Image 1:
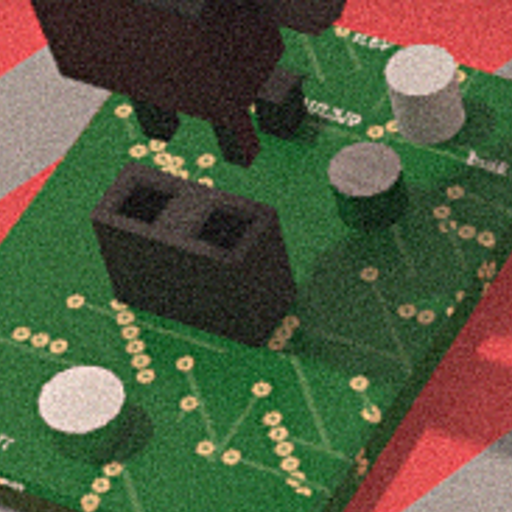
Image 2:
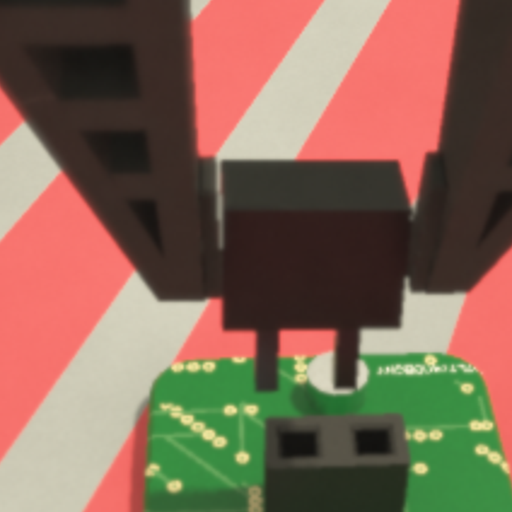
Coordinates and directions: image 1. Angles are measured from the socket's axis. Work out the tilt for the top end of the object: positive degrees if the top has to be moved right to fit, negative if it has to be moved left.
+4°

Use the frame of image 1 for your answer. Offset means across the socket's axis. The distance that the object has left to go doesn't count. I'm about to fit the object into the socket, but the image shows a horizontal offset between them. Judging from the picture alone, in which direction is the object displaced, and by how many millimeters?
Right, 3.3 mm.

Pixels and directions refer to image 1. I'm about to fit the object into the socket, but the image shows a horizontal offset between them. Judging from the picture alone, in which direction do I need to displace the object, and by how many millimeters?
Left, 3.3 mm.

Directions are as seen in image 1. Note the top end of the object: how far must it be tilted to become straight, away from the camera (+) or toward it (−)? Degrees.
3°

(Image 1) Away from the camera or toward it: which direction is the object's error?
Toward the camera.

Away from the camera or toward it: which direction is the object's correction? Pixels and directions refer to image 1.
Away from the camera.
